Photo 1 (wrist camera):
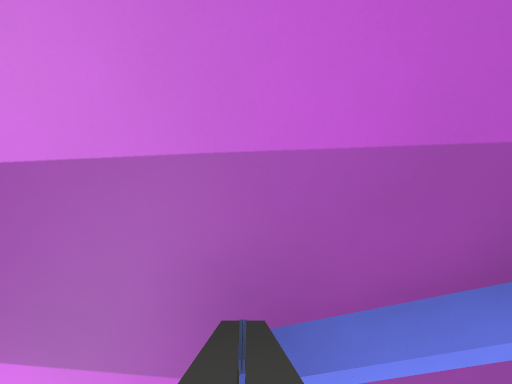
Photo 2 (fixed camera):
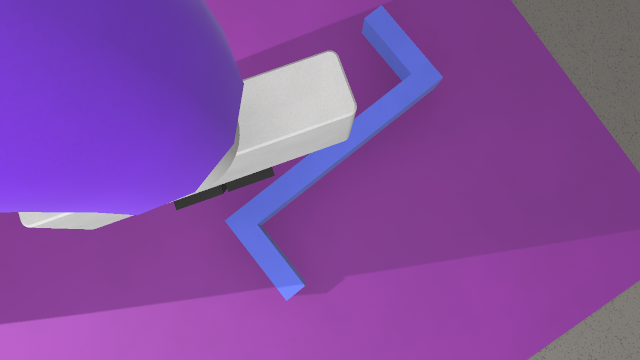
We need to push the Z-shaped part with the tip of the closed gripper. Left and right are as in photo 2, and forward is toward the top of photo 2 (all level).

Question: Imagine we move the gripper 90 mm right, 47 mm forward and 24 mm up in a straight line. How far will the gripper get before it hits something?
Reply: All the way
